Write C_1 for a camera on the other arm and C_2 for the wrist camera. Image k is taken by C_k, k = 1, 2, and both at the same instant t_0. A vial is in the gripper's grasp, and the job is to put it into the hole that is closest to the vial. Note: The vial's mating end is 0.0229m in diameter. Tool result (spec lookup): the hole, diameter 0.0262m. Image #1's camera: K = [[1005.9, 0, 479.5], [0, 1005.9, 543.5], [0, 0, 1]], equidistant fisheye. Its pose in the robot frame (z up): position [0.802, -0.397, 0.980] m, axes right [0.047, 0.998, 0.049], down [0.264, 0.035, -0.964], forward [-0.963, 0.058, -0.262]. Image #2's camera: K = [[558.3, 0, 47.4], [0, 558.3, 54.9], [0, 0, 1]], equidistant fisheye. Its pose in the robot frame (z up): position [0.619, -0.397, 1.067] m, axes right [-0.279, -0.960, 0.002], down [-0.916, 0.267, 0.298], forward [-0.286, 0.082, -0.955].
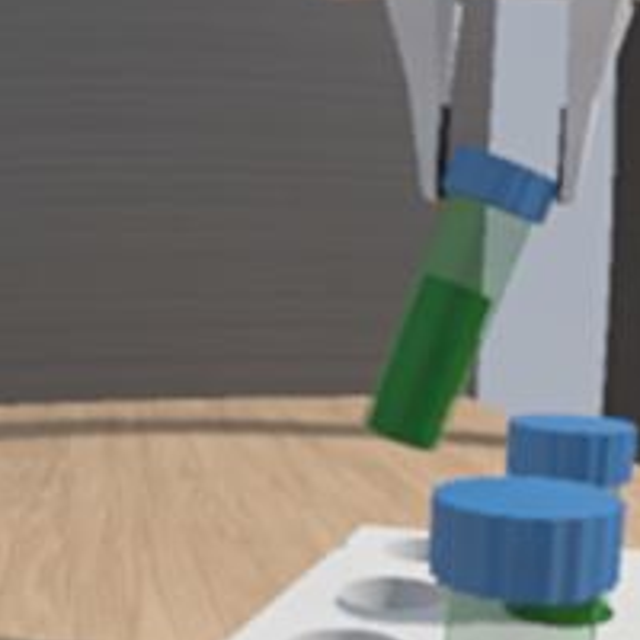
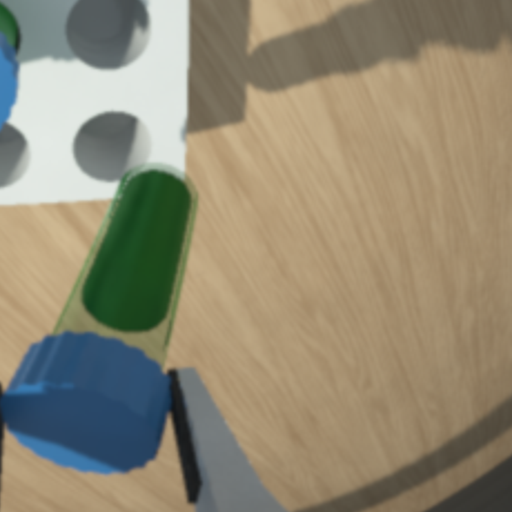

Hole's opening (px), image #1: x=429, y=550
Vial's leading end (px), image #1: x=400, y=435
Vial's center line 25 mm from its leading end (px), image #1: x=433, y=350
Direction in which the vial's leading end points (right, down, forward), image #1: [-0.37, 0.88, 0.28]
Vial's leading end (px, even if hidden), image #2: x=158, y=196
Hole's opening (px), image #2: x=112, y=147
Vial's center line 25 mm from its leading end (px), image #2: x=141, y=251
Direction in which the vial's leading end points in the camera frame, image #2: [0.33, -0.31, 0.89]
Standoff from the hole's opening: 31 mm
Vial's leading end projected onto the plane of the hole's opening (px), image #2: x=141, y=146
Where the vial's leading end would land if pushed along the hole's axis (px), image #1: x=396, y=546

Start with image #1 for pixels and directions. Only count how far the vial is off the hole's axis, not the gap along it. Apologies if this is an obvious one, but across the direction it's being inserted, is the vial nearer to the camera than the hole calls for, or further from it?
further

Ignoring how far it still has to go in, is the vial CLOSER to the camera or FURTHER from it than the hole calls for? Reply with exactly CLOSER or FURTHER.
FURTHER

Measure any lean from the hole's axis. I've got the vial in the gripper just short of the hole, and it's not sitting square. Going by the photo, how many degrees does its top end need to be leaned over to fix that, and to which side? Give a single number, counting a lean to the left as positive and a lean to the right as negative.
19°

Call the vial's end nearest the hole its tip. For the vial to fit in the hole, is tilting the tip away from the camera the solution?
No

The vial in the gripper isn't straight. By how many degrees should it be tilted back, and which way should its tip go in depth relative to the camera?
4°, tip toward the camera

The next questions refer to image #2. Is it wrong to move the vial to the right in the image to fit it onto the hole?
Yes

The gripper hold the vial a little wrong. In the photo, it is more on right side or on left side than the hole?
Right side
